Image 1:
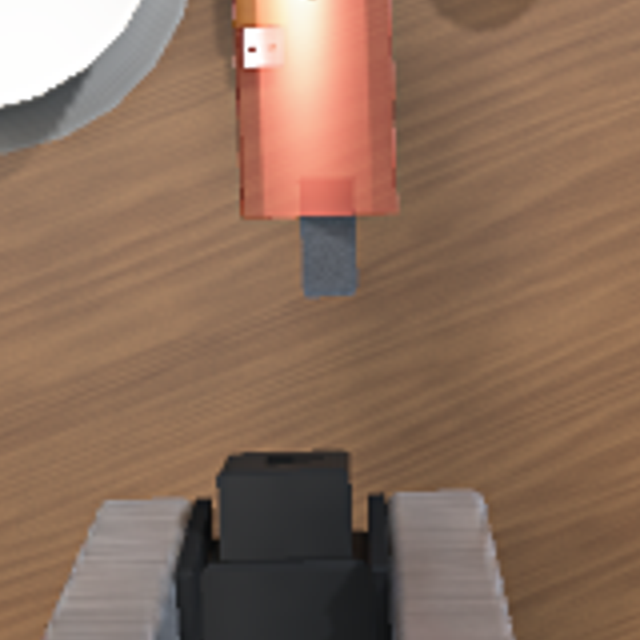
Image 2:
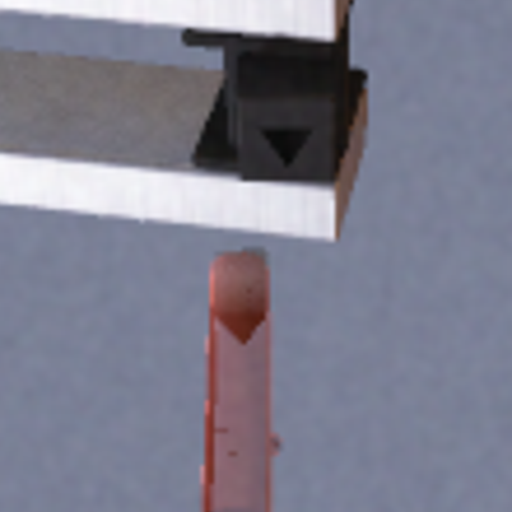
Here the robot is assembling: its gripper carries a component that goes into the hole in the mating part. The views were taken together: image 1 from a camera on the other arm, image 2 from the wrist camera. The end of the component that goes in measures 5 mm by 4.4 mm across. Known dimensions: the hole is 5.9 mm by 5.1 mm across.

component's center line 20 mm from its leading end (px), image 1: (313, 46)
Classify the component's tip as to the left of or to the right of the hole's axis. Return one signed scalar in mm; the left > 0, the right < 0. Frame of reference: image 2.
+4.1
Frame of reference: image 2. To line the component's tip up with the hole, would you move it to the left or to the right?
right
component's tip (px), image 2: (242, 260)
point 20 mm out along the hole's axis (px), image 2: (285, 269)
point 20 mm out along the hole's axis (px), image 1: (277, 225)
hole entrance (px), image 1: (285, 460)
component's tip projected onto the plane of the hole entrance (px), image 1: (327, 467)
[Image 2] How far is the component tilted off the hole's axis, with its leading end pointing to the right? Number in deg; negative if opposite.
-1
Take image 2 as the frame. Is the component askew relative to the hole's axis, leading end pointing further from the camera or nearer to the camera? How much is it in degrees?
0 deg
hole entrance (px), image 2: (287, 141)
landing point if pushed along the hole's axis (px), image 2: (246, 171)
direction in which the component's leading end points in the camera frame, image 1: [0.03, 0.99, 0.09]
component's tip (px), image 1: (322, 296)
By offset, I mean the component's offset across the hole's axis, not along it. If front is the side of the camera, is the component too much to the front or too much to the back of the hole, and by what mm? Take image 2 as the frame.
Too much to the back, 4.0 mm.
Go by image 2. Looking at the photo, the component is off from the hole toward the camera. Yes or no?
No
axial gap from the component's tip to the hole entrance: 14.2 mm
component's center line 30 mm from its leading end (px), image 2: (239, 487)
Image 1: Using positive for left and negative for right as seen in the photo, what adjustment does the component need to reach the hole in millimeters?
+3.5 mm
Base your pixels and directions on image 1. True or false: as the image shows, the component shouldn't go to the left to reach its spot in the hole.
False
